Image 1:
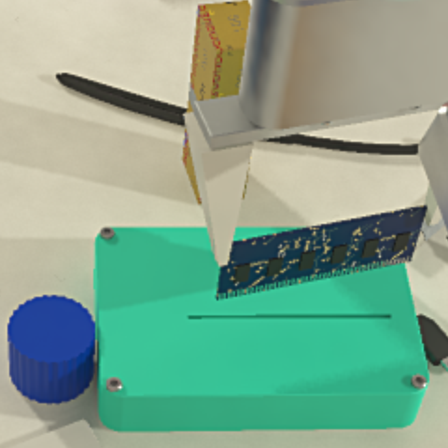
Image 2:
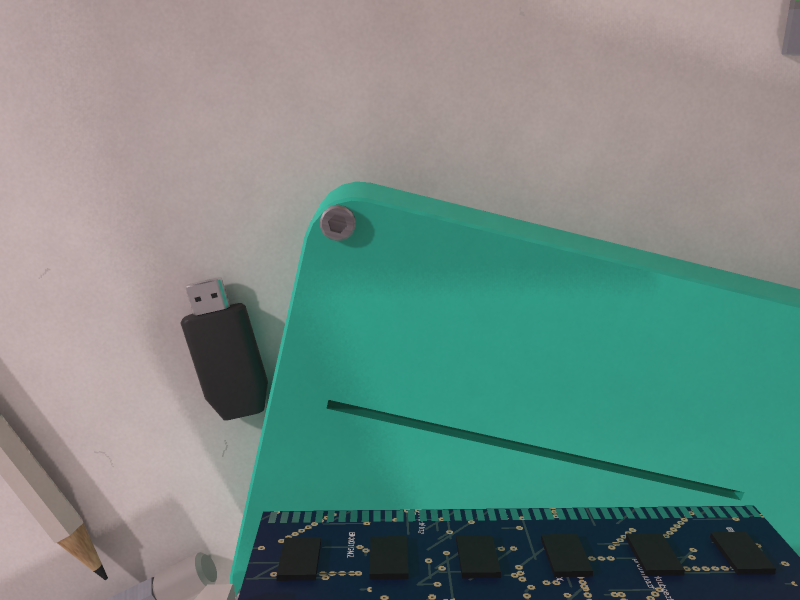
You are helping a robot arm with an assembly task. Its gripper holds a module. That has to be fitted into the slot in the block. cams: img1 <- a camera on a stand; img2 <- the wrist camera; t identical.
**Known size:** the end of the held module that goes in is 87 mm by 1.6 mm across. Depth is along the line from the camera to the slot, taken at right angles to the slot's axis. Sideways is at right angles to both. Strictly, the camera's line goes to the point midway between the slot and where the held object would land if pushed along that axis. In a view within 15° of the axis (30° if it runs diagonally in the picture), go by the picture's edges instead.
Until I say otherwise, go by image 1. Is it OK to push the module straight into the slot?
Not yet. Roll the module 14° clockwise, as seen from its tail end. Shift the module 6.7 mm left and 6.4 mm closer to the camera. Then guide it straight in.
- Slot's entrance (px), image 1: [290, 316]
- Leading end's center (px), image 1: [315, 279]
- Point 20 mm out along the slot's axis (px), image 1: [296, 285]
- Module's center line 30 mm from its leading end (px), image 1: [326, 229]
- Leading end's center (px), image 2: [509, 511]
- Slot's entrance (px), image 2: [540, 451]
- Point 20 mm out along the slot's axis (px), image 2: [562, 503]
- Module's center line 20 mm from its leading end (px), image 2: [530, 582]
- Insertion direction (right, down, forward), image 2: [-0.02, -0.27, 0.96]
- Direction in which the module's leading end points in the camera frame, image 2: [-0.02, -0.27, 0.96]
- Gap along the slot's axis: 19.0 mm
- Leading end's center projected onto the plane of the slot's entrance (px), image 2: [494, 461]
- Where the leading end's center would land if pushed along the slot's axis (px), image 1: [308, 308]
